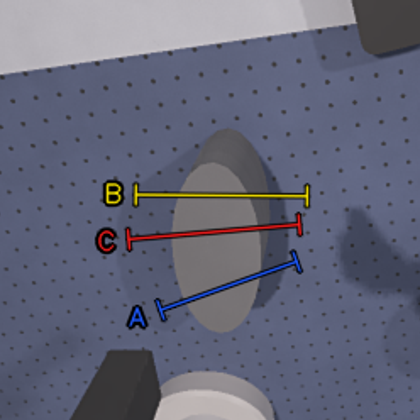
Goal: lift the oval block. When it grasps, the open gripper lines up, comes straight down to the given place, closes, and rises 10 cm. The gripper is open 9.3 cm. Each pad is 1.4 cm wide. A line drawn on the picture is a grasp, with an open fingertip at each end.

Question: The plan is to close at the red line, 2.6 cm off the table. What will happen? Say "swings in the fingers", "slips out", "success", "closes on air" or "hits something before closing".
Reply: success
